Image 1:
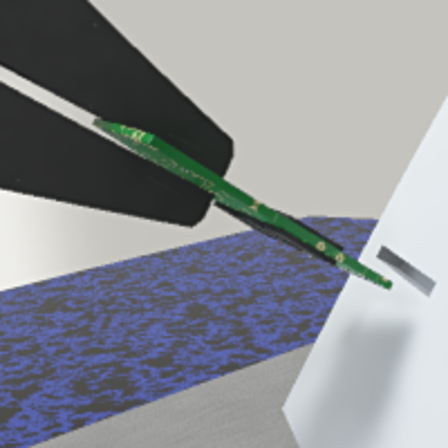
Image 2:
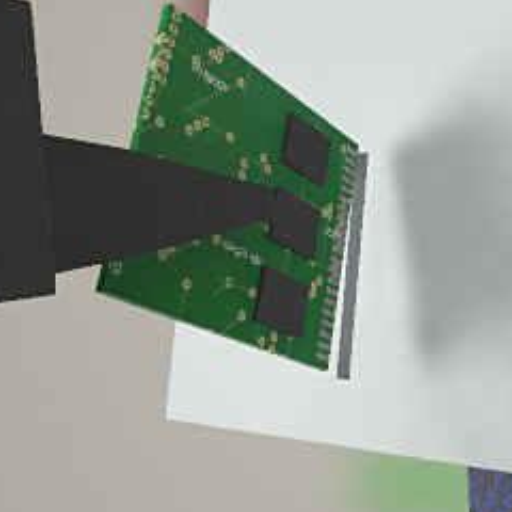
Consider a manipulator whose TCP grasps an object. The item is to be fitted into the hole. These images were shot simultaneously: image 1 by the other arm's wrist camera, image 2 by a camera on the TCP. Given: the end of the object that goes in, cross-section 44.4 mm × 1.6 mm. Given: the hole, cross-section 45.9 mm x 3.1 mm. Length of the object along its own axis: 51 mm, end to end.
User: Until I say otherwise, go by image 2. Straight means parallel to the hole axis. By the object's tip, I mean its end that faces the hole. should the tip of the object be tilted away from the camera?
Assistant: yes

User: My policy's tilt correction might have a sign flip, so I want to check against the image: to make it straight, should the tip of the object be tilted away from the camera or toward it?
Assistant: The tip should be tilted away from the camera.

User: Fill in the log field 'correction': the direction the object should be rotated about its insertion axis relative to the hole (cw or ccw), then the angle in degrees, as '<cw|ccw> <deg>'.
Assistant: cw 6.1

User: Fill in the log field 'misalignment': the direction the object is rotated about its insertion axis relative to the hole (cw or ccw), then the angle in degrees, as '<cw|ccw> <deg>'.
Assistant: ccw 6.1

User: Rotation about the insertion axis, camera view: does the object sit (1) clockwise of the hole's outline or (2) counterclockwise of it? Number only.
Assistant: 2

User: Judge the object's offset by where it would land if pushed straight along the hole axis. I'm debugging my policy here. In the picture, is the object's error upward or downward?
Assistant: Upward

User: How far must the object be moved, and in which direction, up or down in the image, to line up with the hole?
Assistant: 1.8 mm down

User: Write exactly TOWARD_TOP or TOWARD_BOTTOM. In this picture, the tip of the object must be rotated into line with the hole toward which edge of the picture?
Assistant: TOWARD_TOP

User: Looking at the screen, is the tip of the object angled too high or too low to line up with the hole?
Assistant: Too low

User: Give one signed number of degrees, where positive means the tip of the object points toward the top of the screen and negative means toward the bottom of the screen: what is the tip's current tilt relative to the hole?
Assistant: -13.1

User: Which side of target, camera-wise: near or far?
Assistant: Near.
